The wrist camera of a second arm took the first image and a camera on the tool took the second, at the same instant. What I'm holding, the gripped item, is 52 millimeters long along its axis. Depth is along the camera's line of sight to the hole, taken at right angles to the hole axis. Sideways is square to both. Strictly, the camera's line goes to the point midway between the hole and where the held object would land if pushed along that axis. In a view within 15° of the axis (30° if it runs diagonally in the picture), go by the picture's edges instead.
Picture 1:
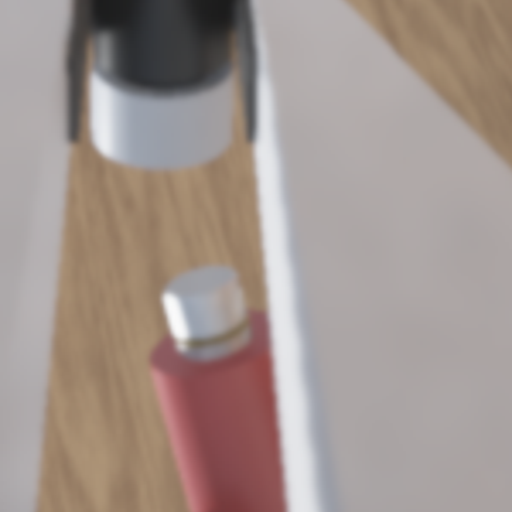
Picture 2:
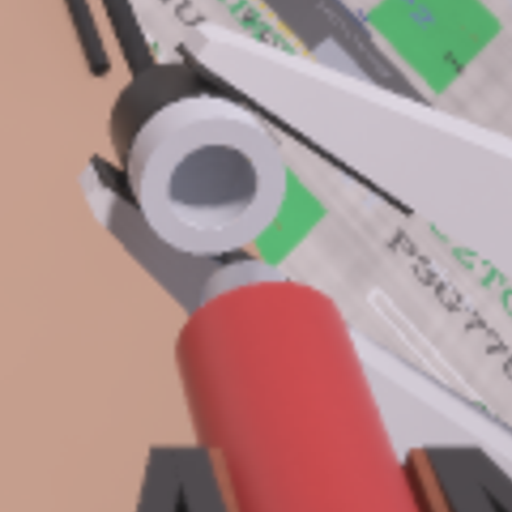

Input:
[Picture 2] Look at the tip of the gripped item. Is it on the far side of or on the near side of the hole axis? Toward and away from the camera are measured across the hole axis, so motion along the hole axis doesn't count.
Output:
far side
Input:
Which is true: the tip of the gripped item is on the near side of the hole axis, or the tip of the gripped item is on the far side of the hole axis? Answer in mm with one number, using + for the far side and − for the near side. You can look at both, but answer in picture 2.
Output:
+3.7
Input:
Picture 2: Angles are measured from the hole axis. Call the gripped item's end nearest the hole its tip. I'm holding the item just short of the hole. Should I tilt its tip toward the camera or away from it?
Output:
Away from the camera.
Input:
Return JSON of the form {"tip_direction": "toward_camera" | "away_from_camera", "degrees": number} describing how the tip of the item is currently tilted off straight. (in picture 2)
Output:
{"tip_direction": "toward_camera", "degrees": 18}
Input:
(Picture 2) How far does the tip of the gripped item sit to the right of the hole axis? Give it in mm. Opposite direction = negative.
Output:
-2.5
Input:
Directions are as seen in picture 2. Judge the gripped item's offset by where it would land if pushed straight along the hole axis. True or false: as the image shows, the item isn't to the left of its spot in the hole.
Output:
False
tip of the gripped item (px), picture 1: (199, 281)
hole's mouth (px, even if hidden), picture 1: (162, 132)
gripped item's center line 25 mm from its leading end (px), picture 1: (260, 501)
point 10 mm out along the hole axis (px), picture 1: (162, 217)
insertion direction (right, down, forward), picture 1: [-0.01, -0.93, -0.37]
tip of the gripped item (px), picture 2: (242, 291)
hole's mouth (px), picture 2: (212, 187)
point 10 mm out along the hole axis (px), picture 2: (234, 221)
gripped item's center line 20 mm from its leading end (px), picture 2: (295, 457)
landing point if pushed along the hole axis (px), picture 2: (207, 230)
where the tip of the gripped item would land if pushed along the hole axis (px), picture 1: (201, 145)
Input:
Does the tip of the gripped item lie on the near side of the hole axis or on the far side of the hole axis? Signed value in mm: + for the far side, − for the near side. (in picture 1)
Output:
-2.4
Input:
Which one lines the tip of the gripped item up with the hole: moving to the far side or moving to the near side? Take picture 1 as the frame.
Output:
far side
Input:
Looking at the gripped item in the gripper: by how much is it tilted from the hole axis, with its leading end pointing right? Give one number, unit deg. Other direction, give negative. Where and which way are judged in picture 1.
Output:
-15
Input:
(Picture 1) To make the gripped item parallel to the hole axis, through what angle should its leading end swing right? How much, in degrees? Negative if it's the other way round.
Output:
+15
